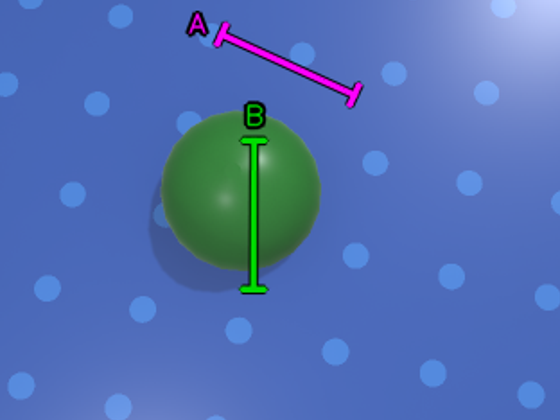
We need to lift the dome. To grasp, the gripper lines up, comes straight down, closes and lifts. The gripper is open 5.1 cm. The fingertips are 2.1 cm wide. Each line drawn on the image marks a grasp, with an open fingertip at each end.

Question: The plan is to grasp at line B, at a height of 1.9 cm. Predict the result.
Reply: A finger hits the dome on the way in.
